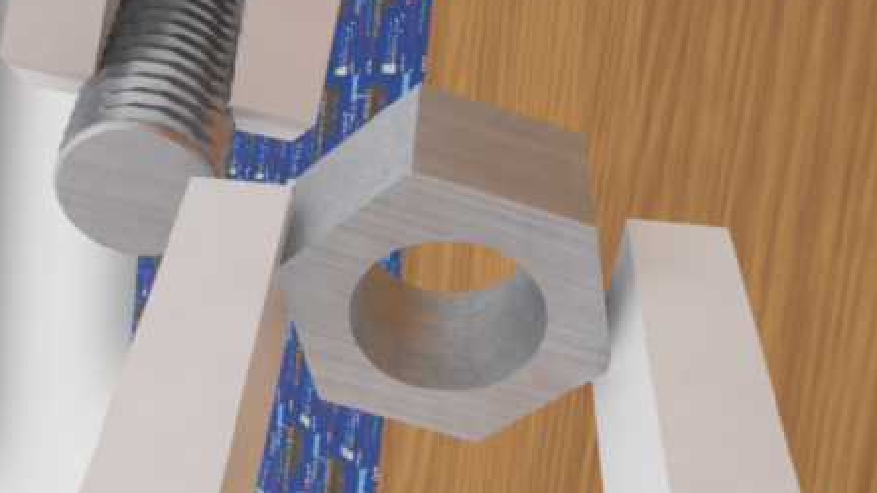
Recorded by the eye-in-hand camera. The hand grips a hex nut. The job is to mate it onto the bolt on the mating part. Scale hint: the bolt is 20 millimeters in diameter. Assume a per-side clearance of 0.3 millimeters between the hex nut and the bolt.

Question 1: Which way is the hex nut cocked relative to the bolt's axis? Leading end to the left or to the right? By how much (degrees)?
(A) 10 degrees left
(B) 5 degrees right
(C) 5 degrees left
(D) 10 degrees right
B

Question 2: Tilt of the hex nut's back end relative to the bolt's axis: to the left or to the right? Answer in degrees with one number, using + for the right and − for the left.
-5

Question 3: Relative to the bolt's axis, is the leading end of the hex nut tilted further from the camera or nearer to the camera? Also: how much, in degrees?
further, 2 degrees

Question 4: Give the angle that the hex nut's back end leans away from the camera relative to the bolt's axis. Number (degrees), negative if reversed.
-2

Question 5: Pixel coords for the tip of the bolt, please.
(137, 195)

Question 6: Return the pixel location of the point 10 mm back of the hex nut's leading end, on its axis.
(448, 277)

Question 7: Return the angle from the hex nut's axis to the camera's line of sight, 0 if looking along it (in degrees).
36 degrees

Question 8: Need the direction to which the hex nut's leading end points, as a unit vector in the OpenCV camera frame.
[0.09, -0.65, 0.75]

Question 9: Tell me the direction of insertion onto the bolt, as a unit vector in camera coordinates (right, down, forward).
[0.01, -0.69, 0.72]

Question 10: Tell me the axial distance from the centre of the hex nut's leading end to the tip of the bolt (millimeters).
1.7 mm

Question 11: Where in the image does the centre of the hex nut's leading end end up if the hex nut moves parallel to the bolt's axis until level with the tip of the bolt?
(450, 214)

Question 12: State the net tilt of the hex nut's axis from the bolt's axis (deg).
5 degrees
